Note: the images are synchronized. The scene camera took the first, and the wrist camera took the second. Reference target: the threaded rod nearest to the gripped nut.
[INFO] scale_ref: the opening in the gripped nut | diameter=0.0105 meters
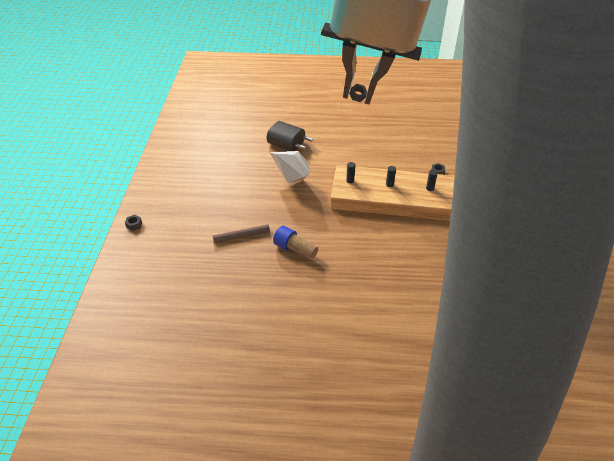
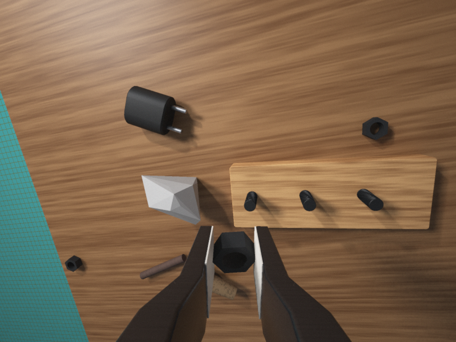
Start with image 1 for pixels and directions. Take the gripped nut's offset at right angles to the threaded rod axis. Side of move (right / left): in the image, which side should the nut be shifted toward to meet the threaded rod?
Left
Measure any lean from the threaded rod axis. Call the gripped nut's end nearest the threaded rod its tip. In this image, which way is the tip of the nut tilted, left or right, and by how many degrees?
Left, 10 degrees
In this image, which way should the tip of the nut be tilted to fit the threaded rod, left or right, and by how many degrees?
Right, 10 degrees
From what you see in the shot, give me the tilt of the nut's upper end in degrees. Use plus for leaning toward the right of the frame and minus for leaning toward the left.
10°
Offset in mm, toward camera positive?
-14.7 mm
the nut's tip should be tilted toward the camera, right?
yes
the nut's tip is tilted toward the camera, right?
no
